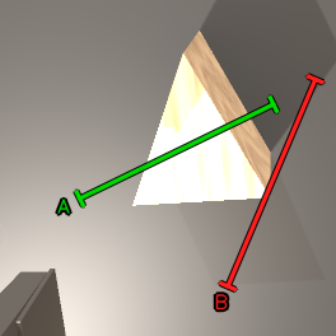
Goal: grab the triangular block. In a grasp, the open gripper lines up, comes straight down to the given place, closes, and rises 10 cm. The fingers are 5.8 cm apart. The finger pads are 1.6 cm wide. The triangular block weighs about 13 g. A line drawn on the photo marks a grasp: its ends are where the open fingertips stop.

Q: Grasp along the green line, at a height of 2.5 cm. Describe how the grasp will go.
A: It's held firmly, and lifts cleanly.
